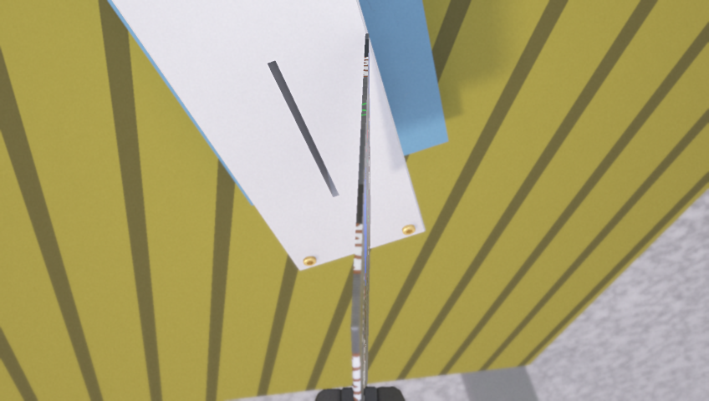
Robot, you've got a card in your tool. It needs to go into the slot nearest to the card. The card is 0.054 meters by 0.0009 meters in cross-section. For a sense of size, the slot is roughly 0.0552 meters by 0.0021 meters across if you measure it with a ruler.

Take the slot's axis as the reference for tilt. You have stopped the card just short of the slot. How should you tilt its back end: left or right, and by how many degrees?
Right, 11°
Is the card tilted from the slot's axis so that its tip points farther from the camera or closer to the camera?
Farther
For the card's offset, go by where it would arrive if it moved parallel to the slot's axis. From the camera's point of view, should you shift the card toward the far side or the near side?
The far side
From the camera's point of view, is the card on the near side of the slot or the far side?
The near side.
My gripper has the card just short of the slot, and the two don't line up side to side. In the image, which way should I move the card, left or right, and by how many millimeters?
Left, 16 mm
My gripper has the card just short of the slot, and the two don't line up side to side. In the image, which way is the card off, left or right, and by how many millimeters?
Right, 16 mm
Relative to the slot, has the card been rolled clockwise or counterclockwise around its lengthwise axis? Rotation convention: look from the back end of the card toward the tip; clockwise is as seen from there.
Clockwise
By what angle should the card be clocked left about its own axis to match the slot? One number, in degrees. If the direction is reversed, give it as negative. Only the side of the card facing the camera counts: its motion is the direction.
14
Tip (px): [368, 133]
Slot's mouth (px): [308, 138]
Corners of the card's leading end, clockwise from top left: [365, 39], [369, 39], [370, 210], [367, 210]
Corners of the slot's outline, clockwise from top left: [267, 64], [275, 61], [339, 194], [332, 196]
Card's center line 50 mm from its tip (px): [364, 271]
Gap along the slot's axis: 7 mm
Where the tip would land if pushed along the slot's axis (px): [363, 116]
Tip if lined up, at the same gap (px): [311, 156]
